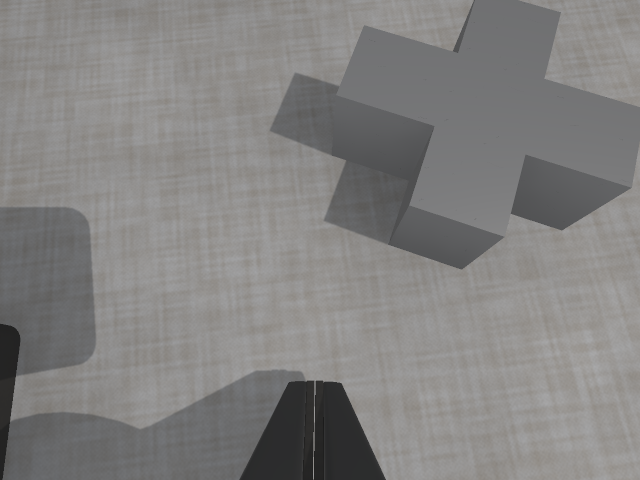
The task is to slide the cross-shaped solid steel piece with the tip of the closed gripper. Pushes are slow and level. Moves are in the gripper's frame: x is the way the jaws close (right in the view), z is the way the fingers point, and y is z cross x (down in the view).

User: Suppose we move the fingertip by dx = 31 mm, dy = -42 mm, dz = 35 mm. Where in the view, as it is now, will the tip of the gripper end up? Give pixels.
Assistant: (423, 196)

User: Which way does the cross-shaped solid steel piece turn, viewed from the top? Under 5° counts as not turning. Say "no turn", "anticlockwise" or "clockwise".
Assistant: no turn

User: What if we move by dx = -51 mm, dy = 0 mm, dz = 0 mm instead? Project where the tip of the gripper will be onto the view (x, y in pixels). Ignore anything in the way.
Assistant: (116, 386)
